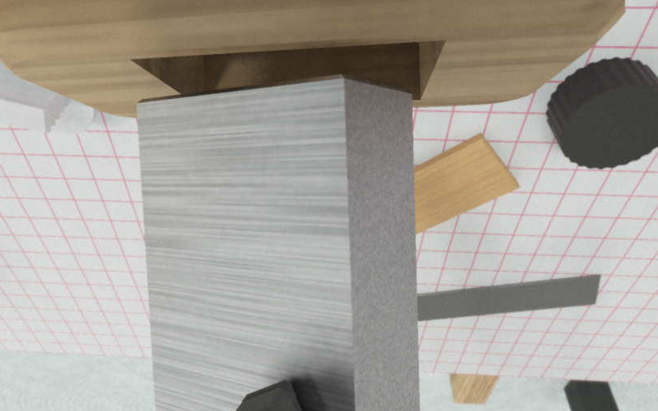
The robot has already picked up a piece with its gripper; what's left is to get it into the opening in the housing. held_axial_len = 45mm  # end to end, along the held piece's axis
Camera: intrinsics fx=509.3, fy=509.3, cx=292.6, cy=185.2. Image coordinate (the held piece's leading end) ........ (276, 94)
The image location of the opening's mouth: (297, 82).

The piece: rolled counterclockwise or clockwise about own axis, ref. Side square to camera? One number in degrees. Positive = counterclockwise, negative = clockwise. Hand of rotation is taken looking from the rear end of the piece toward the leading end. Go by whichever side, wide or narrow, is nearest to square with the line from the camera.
32.9
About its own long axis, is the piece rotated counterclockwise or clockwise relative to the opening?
counterclockwise
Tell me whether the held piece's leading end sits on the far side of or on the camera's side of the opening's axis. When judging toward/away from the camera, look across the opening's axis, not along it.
camera's side
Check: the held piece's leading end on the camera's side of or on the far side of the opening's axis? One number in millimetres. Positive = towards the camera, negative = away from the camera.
2
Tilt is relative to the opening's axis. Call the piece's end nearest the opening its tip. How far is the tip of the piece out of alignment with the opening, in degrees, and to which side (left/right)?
1.8 degrees, left
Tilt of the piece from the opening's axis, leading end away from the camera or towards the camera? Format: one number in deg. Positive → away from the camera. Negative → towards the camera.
-8.0
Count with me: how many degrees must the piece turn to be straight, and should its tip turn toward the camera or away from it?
8.0 degrees, away from the camera.
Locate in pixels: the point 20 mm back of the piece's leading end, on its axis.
(284, 273)
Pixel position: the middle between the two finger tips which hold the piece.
(285, 356)
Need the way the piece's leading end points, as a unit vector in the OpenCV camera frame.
[-0.04, -1.00, -0.07]
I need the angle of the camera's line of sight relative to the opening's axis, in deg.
74.5
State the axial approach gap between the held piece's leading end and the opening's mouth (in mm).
2
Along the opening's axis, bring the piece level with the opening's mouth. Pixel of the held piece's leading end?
(276, 77)
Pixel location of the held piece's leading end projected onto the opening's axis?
(297, 98)
